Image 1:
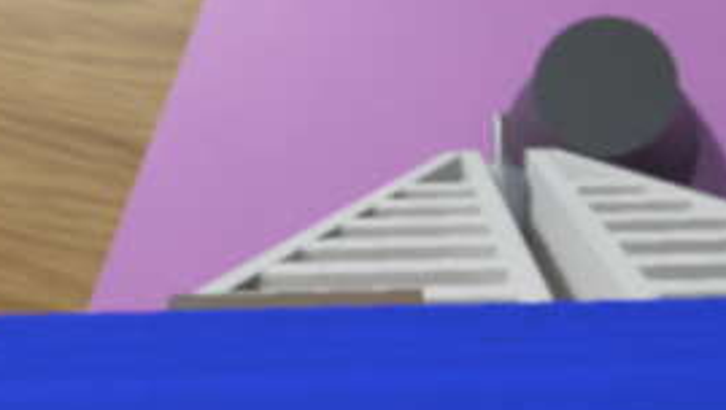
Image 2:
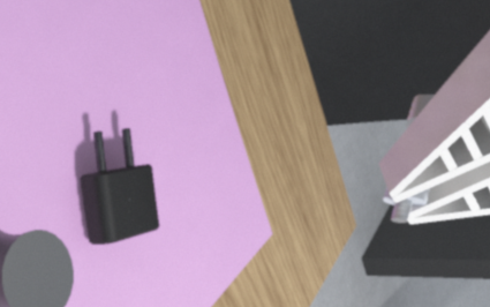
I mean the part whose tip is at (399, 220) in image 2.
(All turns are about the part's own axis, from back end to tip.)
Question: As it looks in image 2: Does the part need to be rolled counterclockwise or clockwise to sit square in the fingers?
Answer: Counterclockwise
